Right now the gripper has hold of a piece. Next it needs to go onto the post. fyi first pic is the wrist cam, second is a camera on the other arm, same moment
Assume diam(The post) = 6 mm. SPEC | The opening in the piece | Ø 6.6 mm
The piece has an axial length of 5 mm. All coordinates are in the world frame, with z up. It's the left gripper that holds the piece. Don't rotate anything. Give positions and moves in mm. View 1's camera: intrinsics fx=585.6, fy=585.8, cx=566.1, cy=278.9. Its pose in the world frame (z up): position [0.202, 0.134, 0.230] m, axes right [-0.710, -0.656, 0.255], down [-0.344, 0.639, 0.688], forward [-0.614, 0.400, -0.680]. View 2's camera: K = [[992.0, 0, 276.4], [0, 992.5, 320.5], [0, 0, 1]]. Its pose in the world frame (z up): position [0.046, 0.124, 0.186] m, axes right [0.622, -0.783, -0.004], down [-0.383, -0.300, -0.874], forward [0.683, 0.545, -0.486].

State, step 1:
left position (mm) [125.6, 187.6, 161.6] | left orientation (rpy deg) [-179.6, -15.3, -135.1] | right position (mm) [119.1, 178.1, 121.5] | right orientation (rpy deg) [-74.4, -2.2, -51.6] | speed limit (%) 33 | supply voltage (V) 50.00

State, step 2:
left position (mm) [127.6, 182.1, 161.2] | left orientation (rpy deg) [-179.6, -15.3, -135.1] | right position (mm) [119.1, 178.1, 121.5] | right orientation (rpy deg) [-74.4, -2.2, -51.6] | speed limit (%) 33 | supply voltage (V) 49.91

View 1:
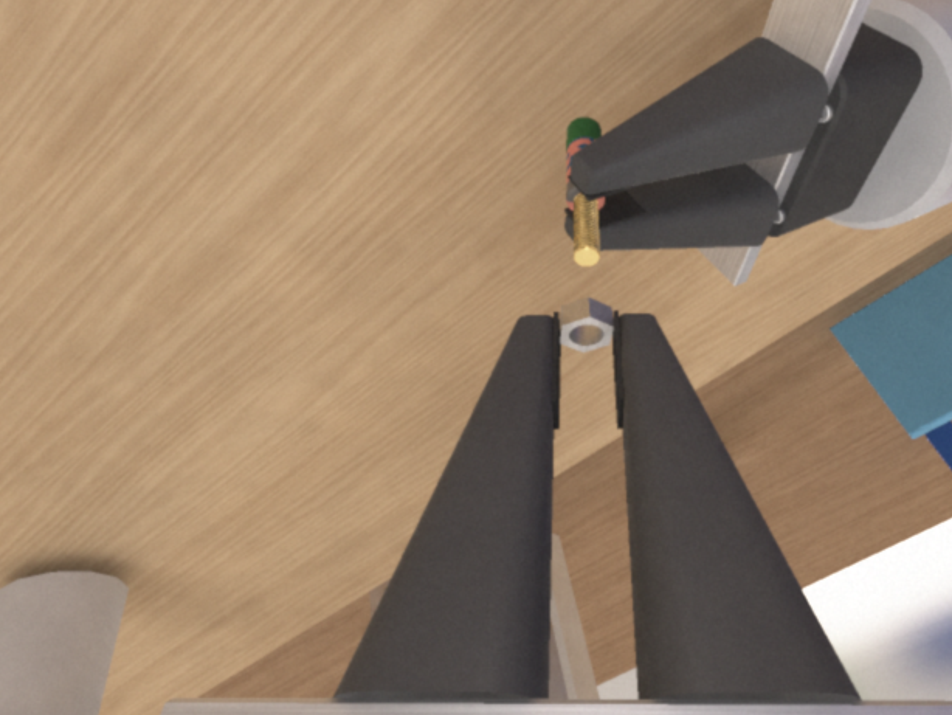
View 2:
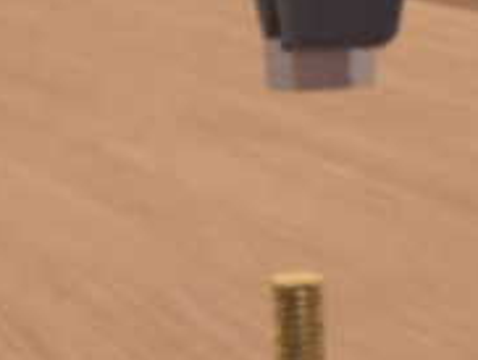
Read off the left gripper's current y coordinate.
182.1
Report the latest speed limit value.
33%
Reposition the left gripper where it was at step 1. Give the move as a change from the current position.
[-2.0, 5.5, 0.4]
